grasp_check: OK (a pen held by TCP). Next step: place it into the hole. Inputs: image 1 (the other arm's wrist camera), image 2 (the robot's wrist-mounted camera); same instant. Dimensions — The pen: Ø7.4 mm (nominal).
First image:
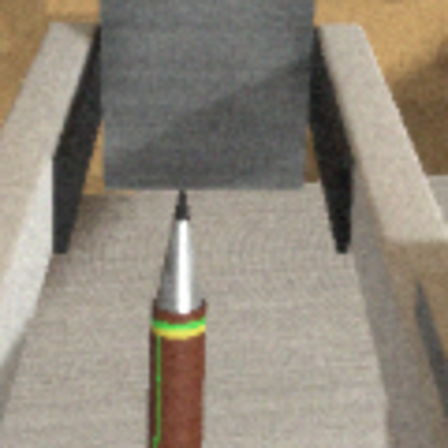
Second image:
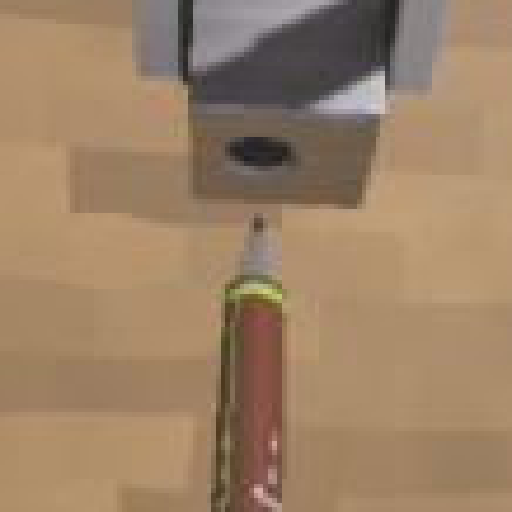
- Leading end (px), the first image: (182, 190)
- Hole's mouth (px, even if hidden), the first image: (183, 137)
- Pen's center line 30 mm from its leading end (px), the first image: (175, 417)
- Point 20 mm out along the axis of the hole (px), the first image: (181, 257)
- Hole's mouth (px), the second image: (260, 157)
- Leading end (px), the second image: (257, 218)
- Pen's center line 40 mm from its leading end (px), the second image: (249, 456)
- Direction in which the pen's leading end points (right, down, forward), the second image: [-0.03, -0.71, 0.71]
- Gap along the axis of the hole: 9 mm
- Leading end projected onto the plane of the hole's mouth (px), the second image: (259, 157)
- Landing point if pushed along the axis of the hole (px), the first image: (182, 137)
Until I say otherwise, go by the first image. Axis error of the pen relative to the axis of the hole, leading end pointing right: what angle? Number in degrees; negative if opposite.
1
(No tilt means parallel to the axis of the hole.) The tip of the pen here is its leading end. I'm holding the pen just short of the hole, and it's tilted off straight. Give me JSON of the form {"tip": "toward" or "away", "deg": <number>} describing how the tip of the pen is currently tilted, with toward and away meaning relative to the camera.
{"tip": "away", "deg": 25}
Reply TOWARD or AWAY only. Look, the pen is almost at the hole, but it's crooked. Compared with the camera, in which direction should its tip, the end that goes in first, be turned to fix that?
TOWARD
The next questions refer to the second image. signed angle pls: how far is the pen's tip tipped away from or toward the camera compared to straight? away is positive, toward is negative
+25°
